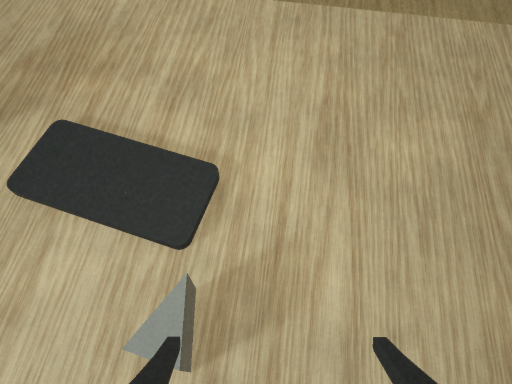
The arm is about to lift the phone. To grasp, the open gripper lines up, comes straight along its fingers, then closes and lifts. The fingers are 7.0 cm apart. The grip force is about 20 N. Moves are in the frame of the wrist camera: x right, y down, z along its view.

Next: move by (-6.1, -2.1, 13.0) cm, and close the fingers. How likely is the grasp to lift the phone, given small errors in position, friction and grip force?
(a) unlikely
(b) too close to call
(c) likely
a
